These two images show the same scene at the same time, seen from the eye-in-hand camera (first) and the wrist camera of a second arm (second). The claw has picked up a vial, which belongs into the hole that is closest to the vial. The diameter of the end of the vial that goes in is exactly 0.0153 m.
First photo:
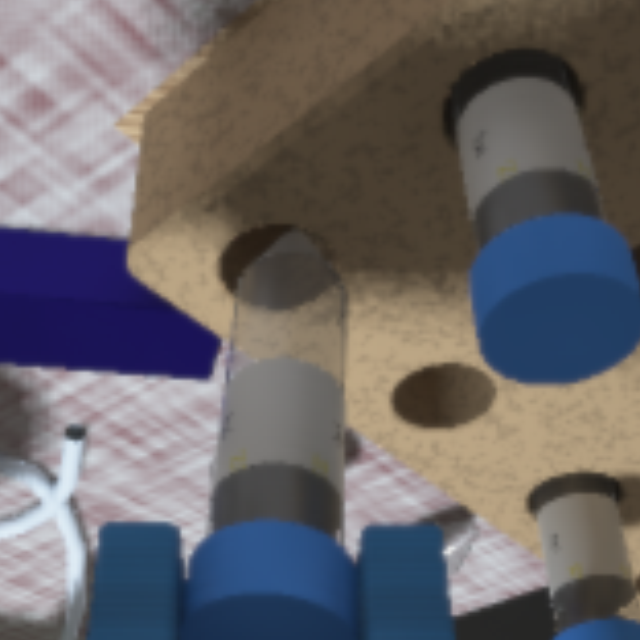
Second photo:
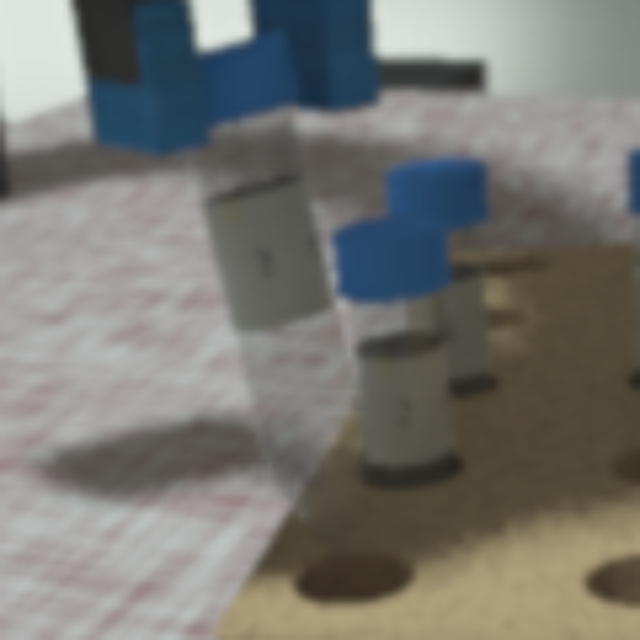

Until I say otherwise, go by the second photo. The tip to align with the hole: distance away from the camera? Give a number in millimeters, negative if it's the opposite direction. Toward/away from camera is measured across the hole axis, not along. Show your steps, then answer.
The second photo: tip at (339, 548), hole at (354, 577)
The first photo: tip at (294, 241), hole at (277, 271)
Let g be the gap along the axis, d the offset away from the second photo's camera, and s the offset to the right in the second photo
s ≈ -1.8 mm
In the second photo it looks 4.6 mm out along the axis: 0.91 g + 0.42 d = 4.6
In the first photo it looks -4.3 mm out along the axis: 0.69 g - 0.61 d + 0.38 s = -4.3
Solving: g = 1.5 mm, d = 7.7 mm
=> -7.7

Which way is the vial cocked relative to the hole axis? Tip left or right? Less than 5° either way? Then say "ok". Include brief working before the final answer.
Tip at (339, 548)
50 mm back along its center line: (260, 218)
If it were straight, that would be at (302, 216)
The difference has a component of 42.9 px left
At about 7.2 px/mm, that's 42.9 / 7.2 = 6.0 mm
Its rear end leans asin(6.0 / 50) = 7° that way, so its tip points right
=> Right

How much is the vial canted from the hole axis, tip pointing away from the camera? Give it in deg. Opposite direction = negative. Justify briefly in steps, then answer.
If it were straight, the vial would be seen about 66° from end-on
It's seen about 72° from end-on
Its rear end leans 72 - 66 = 6° away from the camera, so its tip points towards the camera
=> -6

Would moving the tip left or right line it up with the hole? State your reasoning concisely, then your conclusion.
Tip at (339, 548), hole at (354, 577)
Gap along the axis ≈ 1.5 mm
Pushed straight in, it lands at (340, 557)
Its miss has a component of 11.7 px left
Scale that way ≈ 6.63 px/mm
Offset = 11.7 / 6.63 = 1.8 mm
=> Right
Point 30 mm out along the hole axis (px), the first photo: (278, 422)
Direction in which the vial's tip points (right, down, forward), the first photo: [0.07, -0.69, 0.72]
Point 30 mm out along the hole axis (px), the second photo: (333, 383)
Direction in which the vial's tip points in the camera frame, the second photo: [0.24, 0.89, 0.39]
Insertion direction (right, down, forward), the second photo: [0.13, 0.87, 0.48]
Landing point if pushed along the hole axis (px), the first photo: (294, 234)

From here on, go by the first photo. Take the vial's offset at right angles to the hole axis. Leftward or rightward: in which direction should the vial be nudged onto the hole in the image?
Leftward
